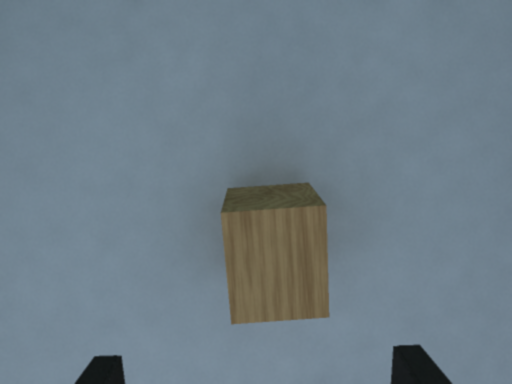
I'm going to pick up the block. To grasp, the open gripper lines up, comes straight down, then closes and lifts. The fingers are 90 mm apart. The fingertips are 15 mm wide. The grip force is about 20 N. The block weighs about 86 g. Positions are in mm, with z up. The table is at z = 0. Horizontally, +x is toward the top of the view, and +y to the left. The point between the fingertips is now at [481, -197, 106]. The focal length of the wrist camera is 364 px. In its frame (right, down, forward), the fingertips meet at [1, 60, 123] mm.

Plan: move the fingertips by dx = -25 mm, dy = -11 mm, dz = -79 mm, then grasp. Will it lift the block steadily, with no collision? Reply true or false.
false

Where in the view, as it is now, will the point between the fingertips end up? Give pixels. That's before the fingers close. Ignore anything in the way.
[274, 310]

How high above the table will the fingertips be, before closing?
27 mm
